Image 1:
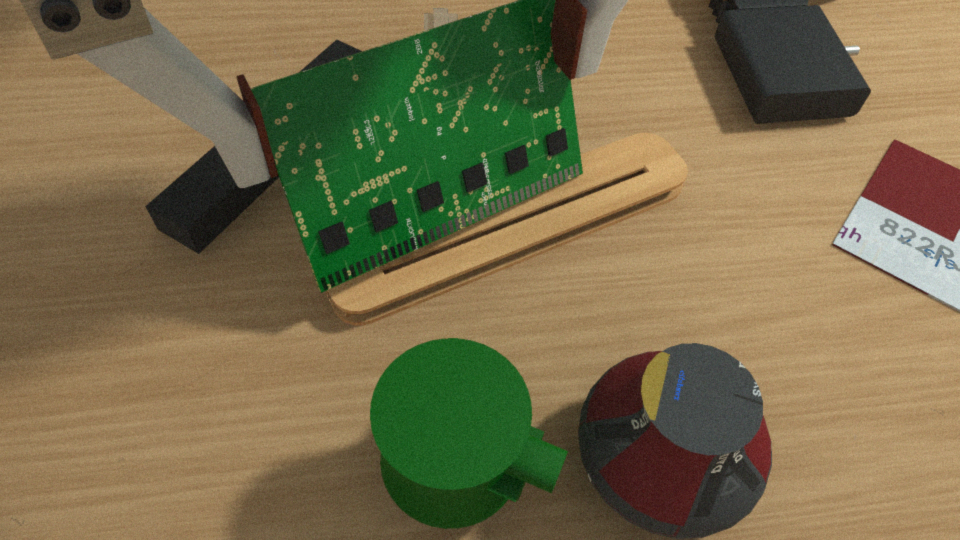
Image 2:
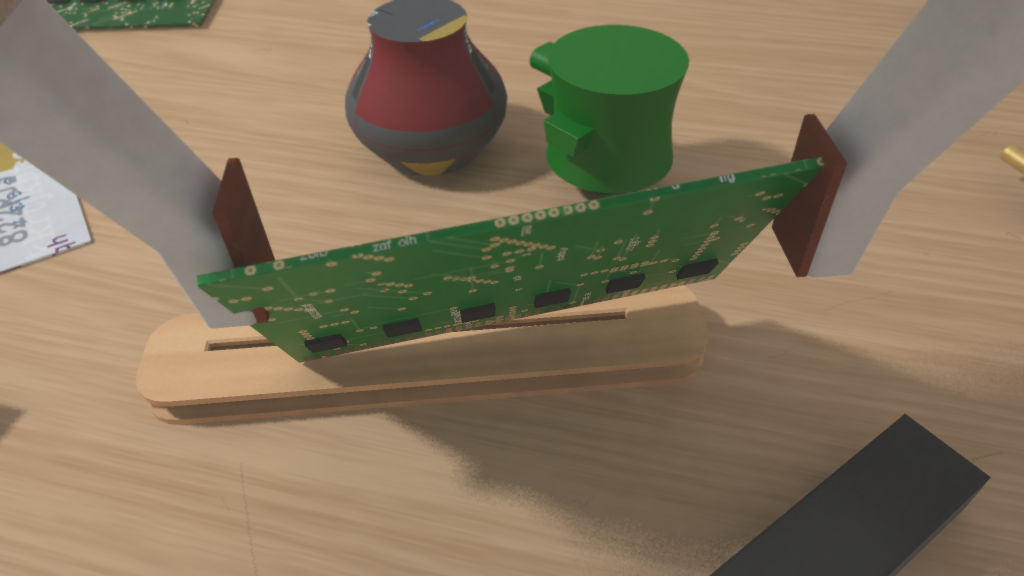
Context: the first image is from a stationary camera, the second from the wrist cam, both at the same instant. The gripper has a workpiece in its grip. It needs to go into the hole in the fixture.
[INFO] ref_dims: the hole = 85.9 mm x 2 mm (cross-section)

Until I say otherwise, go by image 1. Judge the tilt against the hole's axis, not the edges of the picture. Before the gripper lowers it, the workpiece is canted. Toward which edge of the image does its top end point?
Left
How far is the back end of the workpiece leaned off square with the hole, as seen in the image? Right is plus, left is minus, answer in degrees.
-14°
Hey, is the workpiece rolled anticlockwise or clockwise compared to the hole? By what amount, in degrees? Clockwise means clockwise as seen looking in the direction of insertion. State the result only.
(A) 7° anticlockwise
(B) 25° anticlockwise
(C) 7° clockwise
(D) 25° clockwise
A
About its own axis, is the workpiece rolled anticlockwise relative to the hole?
yes
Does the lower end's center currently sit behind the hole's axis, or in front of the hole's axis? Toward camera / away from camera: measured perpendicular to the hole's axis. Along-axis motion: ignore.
in front
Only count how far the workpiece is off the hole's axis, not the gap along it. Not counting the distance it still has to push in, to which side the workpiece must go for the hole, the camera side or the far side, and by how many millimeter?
To the far side, 8.3 mm.
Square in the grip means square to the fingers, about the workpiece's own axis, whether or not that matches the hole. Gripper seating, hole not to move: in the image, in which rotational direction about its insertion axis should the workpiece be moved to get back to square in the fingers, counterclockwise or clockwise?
Clockwise
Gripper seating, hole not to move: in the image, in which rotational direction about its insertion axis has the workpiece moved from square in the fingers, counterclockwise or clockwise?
Counterclockwise
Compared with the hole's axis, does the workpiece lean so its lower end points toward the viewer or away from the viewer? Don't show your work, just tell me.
toward
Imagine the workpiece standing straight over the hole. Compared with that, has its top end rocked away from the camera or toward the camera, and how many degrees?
Away from the camera, 25 degrees.
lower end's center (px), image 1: (461, 228)
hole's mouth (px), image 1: (521, 216)
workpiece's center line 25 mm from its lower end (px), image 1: (441, 144)
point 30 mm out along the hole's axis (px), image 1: (531, 143)
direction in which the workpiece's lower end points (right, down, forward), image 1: [0.19, 0.85, 0.49]
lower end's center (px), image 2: (510, 316)
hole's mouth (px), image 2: (419, 329)
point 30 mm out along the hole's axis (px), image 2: (402, 216)
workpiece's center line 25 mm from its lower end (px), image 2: (514, 280)
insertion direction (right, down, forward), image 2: [0.02, 0.70, 0.72]
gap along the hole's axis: 0.0034 m
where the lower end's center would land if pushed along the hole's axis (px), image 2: (511, 327)
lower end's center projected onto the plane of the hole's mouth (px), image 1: (460, 235)
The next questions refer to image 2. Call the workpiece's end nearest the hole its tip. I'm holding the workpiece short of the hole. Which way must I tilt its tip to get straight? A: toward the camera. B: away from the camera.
A
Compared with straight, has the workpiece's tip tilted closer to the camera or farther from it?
Farther from the camera.
